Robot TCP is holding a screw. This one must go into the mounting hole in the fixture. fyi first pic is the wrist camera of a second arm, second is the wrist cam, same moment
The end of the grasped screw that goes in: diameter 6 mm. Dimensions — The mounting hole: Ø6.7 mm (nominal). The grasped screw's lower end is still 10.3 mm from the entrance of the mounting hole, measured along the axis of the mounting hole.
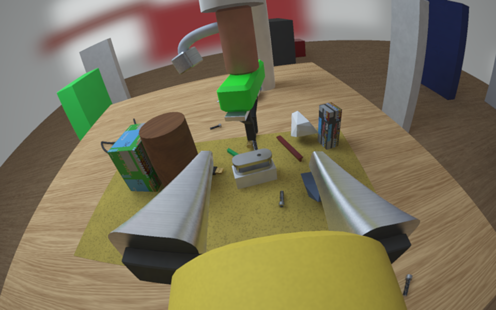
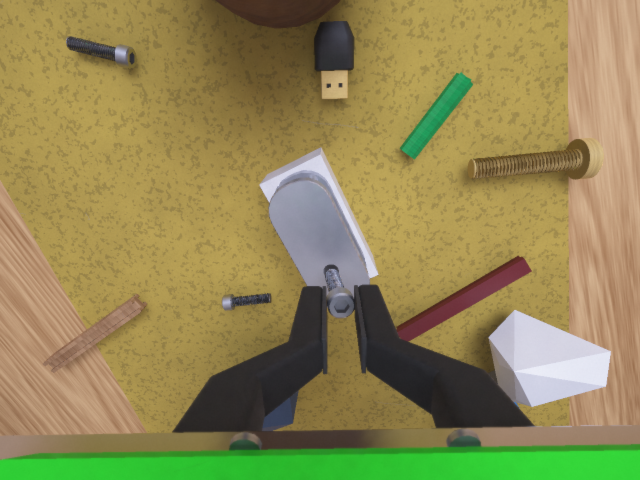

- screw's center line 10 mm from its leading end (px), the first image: (254, 143)
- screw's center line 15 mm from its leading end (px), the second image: (336, 291)
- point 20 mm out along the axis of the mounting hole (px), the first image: (257, 144)
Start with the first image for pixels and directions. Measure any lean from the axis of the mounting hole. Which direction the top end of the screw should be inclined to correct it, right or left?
It should be inclined to the right.
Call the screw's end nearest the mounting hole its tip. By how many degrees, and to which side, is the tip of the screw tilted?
4° to the right
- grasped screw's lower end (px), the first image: (256, 149)
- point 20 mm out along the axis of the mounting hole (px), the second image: (331, 295)
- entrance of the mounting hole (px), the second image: (331, 271)
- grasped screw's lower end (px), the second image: (332, 275)
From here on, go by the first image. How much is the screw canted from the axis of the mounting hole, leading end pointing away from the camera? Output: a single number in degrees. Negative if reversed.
-7
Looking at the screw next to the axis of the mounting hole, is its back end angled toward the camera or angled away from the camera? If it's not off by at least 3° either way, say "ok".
away
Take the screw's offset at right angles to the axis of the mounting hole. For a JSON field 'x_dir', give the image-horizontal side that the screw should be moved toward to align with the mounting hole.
right
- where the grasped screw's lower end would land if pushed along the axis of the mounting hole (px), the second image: (331, 264)
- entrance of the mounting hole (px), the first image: (258, 155)
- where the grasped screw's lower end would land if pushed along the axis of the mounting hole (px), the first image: (256, 154)
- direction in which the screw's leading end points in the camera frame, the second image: [-0.08, -0.28, 0.96]
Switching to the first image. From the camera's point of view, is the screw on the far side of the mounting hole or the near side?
The far side
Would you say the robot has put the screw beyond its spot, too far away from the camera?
Yes
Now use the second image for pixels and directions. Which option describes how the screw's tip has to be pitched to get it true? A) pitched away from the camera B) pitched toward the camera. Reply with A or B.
B
